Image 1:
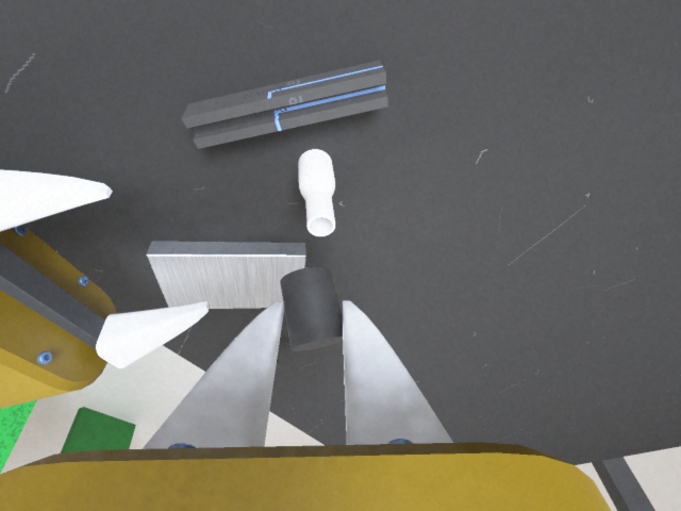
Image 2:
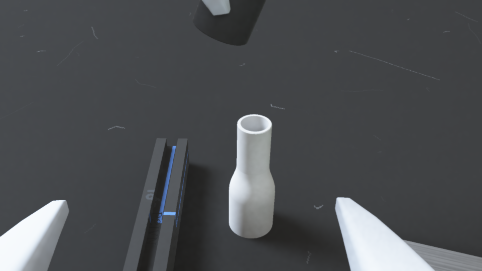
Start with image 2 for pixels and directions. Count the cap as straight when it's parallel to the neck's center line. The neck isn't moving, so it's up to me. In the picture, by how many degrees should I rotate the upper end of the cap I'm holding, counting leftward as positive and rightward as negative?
21.6°
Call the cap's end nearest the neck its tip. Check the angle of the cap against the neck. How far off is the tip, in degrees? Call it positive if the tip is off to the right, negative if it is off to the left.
-21.6°
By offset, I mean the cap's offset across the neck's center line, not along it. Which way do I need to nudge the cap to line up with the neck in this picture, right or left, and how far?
Right, 12.0 mm
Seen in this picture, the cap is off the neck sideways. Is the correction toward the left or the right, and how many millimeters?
Toward the right, 12.0 mm
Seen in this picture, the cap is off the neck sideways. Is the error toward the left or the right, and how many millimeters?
Toward the left, 12.0 mm
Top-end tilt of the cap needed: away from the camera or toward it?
The top end needs tilting 3.6° toward the camera.
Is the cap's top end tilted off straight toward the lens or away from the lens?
Away from the lens, 3.6 degrees.
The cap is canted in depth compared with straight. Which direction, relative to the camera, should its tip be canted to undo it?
Away from the camera
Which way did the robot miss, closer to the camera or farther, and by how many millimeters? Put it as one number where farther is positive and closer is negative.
-5.4 mm
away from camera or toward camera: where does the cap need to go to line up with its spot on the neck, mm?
away from camera, 5.4 mm
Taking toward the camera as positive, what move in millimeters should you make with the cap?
-5.4 mm
